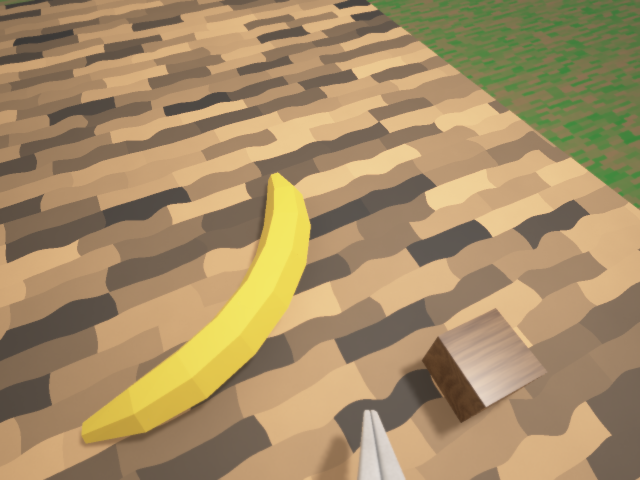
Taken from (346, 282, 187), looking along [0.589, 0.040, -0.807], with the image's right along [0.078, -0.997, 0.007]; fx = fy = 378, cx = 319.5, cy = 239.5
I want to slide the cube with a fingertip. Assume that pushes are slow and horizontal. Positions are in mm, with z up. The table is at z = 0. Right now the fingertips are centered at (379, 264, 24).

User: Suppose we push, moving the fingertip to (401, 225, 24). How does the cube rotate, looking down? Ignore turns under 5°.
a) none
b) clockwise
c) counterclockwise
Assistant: a

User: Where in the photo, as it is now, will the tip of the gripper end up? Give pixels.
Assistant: (461, 370)

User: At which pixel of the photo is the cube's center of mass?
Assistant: (478, 365)

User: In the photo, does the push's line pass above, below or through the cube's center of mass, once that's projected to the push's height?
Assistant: Through it

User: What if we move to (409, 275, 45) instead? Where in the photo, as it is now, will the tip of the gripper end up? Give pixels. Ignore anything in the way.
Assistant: (349, 324)

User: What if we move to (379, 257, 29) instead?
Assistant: (389, 417)

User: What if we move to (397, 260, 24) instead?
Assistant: (380, 374)

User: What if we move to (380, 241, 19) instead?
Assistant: (424, 422)

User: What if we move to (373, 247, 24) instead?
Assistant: (413, 439)

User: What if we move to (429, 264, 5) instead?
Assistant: (365, 321)
